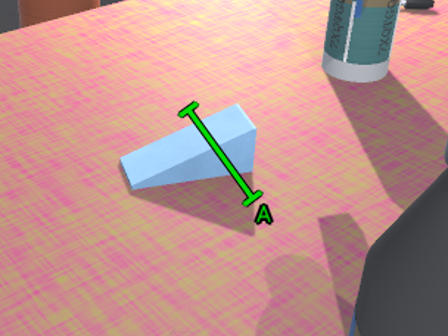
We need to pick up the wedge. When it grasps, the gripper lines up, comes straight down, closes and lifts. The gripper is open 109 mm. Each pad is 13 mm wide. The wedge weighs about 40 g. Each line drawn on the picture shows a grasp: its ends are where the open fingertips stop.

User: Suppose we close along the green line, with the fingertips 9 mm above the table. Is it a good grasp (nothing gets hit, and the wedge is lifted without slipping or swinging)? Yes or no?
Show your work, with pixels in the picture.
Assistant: Open fingertips: (188, 109) and (252, 198)
Way in: clear.
The fingers overlap it by 19 mm from their tips.
Width at the pads: 32 mm
Once gripped, the pads press on it head-on.
Weight: about 40 g
Center of mass: (202, 149), 10 mm horizontally from the middle of where it's gripped
The pads can hold that.
Answer: Yes
